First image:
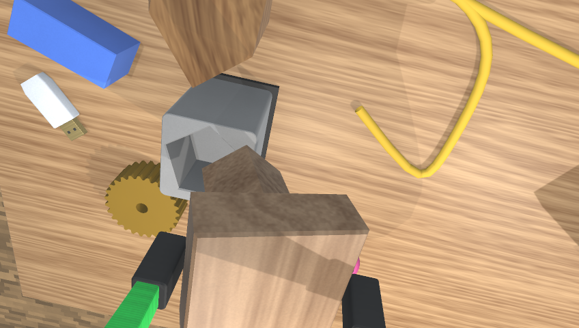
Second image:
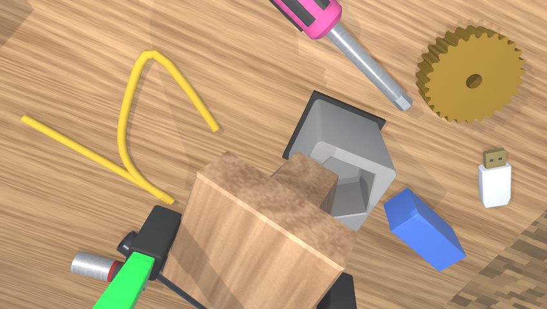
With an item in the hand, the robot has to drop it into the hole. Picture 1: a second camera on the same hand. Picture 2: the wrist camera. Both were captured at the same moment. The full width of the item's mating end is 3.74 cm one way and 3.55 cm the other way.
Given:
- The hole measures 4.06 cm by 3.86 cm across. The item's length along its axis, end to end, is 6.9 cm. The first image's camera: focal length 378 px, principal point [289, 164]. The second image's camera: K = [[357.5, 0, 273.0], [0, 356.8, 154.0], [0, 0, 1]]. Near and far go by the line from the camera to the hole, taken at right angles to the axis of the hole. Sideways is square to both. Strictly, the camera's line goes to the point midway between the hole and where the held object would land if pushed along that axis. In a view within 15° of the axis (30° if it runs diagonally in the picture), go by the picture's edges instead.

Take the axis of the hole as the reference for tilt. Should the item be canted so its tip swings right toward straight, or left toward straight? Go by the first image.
Right
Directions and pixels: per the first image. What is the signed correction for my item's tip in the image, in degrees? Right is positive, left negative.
19°
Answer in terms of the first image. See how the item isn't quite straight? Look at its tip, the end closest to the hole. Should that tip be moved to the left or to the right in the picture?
Right
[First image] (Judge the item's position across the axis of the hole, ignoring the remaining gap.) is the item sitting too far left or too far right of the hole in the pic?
too far right
